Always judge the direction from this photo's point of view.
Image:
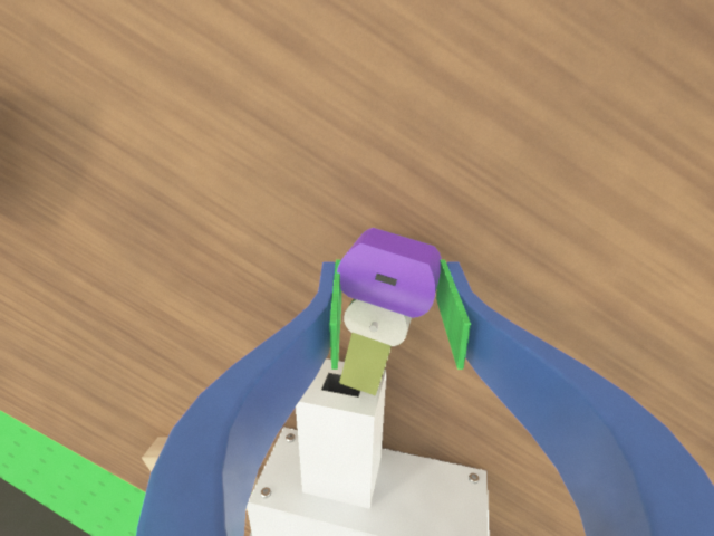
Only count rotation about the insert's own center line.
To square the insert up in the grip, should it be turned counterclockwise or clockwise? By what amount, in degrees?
16° counterclockwise
